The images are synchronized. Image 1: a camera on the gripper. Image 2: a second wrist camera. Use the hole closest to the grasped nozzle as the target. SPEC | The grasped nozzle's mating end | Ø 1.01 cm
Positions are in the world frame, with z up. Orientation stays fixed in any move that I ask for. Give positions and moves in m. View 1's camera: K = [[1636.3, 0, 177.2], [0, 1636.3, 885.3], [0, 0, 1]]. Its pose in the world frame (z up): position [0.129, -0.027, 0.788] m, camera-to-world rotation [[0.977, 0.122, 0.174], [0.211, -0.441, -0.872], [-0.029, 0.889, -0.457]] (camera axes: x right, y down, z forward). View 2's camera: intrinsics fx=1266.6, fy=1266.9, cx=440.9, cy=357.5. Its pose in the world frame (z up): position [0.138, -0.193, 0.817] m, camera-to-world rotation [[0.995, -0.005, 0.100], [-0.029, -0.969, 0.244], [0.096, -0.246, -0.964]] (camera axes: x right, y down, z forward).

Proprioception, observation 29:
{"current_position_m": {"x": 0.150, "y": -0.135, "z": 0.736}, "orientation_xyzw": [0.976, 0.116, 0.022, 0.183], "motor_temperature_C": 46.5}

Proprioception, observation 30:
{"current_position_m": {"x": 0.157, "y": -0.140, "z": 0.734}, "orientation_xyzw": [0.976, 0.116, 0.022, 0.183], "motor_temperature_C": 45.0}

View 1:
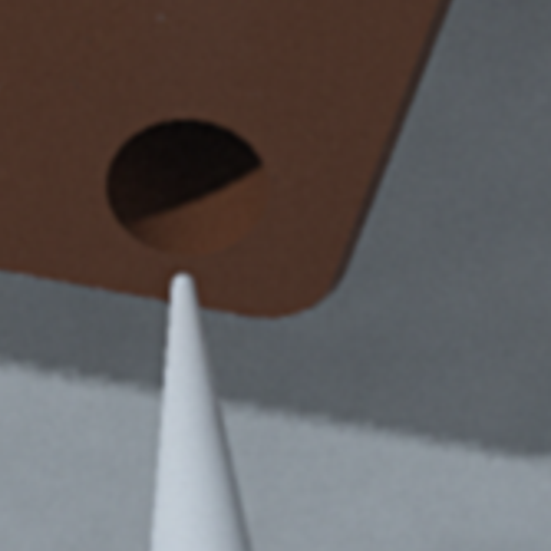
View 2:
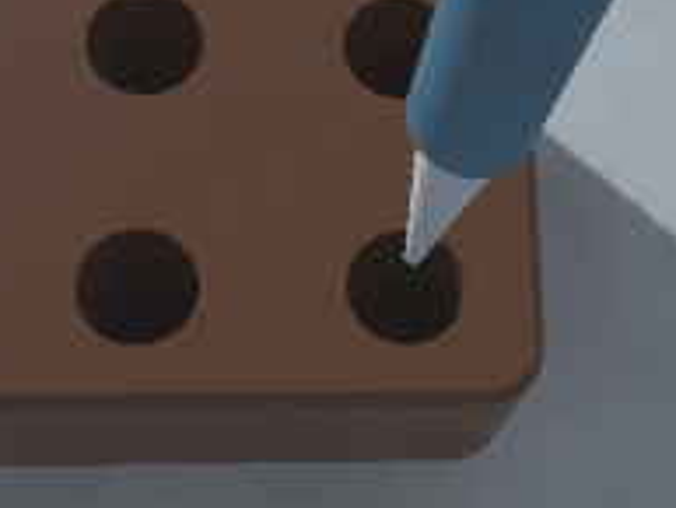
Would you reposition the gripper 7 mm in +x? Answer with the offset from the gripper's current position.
{"x": 0.007, "y": 0.000, "z": 0.000}

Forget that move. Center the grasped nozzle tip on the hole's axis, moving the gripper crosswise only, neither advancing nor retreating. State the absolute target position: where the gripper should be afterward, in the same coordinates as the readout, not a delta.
{"x": 0.157, "y": -0.140, "z": 0.734}
